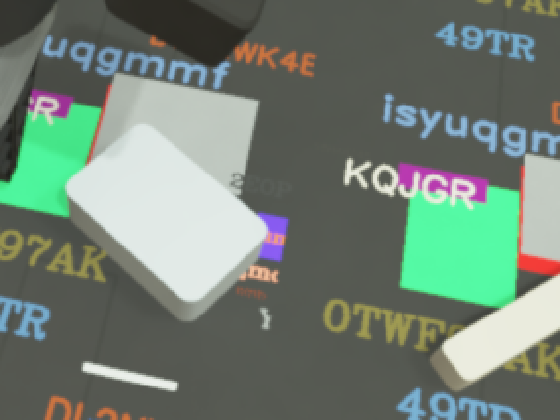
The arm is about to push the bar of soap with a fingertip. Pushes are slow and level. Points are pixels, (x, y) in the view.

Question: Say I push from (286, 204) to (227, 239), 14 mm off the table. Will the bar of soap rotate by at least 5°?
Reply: Yes
